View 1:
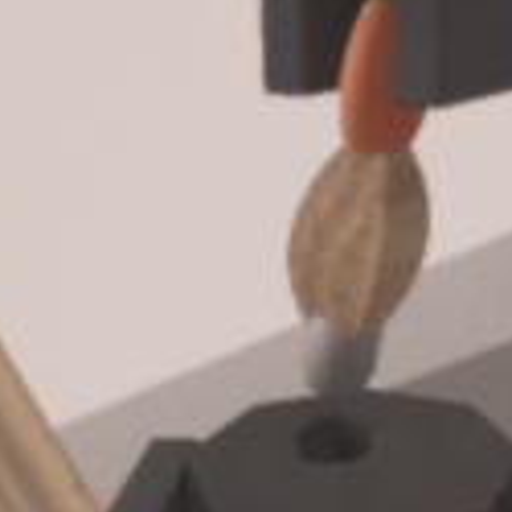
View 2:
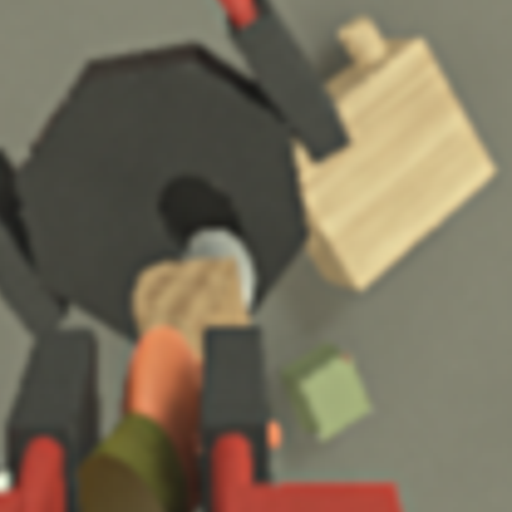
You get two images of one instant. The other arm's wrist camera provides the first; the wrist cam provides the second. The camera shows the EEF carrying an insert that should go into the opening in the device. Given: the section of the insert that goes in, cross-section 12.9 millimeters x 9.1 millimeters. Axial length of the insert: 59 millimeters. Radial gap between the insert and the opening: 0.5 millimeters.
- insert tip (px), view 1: (336, 380)
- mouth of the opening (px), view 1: (333, 437)
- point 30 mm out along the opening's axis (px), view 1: (327, 201)
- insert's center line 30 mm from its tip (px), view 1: (377, 151)
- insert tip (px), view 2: (221, 266)
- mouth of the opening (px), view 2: (199, 220)
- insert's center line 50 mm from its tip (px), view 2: (146, 494)
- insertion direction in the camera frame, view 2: [-0.02, -0.25, 0.97]
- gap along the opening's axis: 5.3 mm
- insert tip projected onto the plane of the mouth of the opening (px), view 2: (220, 252)
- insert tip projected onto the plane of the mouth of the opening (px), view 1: (337, 419)
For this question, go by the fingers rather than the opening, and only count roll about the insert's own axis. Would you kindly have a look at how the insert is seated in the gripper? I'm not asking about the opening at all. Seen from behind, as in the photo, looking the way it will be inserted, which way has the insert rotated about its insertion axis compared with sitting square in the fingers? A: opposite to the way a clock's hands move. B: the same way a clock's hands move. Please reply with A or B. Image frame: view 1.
A
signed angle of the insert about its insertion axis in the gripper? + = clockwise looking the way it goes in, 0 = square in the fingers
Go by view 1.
-10°
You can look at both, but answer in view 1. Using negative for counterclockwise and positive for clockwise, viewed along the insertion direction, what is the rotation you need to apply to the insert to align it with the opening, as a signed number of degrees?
-22°
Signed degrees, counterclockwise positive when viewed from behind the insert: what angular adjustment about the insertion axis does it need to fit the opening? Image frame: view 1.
+22
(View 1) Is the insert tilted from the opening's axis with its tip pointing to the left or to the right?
left
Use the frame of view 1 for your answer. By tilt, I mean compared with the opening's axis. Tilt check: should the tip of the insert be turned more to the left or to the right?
right
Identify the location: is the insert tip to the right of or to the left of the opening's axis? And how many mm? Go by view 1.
right, 0.5 mm
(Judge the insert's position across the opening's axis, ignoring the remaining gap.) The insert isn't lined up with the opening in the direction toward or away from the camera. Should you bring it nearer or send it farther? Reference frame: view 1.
Nearer
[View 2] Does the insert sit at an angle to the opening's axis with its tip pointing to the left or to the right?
right
